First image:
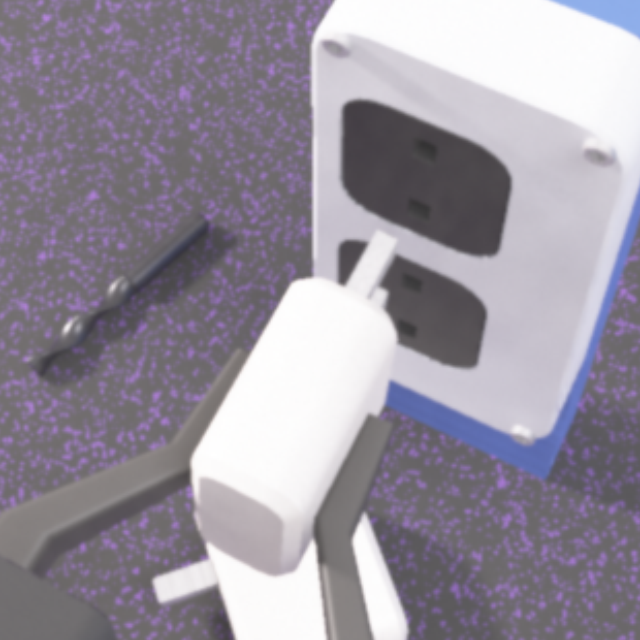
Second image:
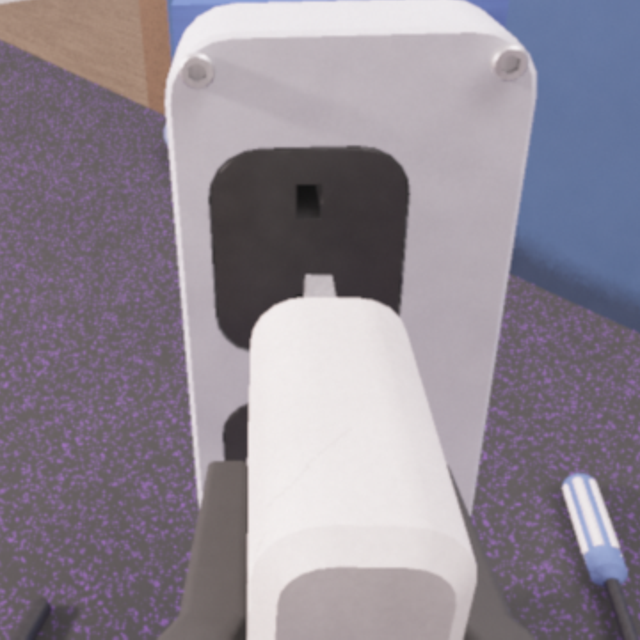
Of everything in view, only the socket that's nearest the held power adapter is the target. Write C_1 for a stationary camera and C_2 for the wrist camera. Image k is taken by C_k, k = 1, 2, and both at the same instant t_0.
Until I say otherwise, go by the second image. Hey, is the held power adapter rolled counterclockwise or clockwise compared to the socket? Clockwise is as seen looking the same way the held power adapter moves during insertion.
Clockwise

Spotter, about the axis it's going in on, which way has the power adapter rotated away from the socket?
Clockwise

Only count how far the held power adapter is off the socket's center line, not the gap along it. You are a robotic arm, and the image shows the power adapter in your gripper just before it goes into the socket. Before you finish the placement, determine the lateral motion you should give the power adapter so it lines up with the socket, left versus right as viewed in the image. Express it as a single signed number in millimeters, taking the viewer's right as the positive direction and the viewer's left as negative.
+1 mm

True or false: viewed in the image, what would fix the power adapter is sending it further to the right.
True

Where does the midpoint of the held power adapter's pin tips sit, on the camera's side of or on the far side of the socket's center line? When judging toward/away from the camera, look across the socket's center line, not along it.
Far side

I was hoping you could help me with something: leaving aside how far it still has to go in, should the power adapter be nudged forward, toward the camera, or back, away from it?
forward

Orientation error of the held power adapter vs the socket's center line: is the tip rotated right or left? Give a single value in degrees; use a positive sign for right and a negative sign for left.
0
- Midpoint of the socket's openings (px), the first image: (421, 182)
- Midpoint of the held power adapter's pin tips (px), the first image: (382, 267)
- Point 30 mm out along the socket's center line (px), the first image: (350, 313)
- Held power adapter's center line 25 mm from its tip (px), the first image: (321, 380)
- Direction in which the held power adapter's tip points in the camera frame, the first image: [0.46, -0.75, 0.48]
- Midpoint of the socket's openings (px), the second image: (308, 258)
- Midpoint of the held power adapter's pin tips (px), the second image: (313, 348)
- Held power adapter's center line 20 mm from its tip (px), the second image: (323, 437)
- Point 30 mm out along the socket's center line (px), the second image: (322, 368)
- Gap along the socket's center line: 16 mm
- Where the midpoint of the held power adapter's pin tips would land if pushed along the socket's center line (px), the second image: (306, 293)
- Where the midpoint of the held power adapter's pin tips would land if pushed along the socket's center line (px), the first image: (418, 201)
